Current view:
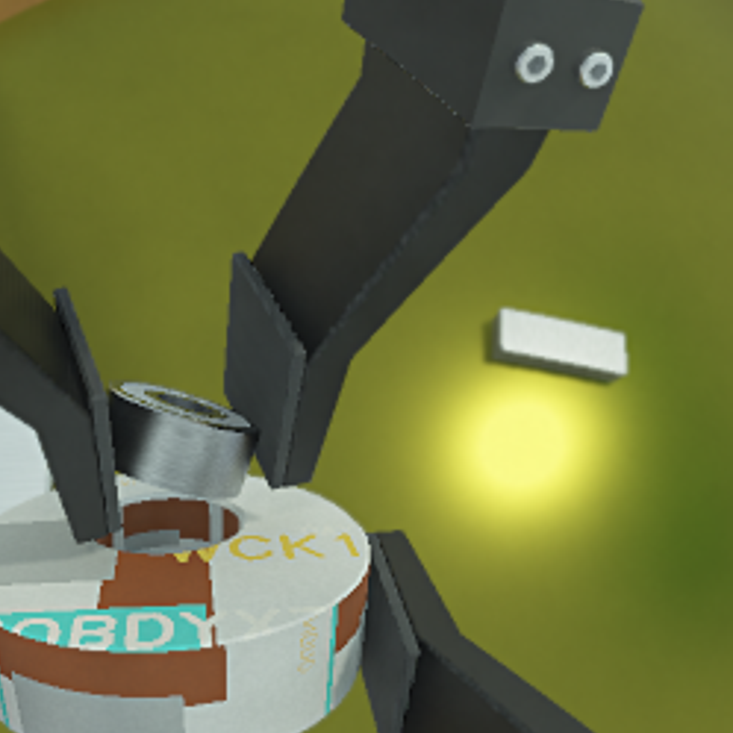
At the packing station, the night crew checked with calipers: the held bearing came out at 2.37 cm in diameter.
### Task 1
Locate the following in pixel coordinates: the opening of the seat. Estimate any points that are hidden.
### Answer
(165, 519)
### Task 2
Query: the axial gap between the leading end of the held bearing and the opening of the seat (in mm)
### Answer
10.8
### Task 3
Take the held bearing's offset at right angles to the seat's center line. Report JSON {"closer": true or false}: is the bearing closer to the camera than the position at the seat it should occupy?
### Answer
{"closer": true}
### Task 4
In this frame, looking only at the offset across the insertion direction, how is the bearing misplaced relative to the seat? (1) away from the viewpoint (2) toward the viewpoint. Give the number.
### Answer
2
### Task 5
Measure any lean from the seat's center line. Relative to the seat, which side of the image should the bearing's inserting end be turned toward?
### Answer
Right
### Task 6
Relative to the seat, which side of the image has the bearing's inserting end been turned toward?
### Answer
Left
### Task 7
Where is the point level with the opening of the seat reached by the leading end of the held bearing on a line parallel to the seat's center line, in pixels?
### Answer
(168, 533)
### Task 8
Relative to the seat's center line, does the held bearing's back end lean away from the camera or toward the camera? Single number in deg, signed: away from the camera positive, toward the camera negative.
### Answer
4.3
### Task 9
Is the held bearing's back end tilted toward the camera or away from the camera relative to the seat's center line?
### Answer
Away
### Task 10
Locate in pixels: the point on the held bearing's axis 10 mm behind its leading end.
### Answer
(185, 406)
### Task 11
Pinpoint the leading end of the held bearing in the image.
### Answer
(165, 468)
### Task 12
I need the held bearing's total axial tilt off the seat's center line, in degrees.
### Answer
19.7
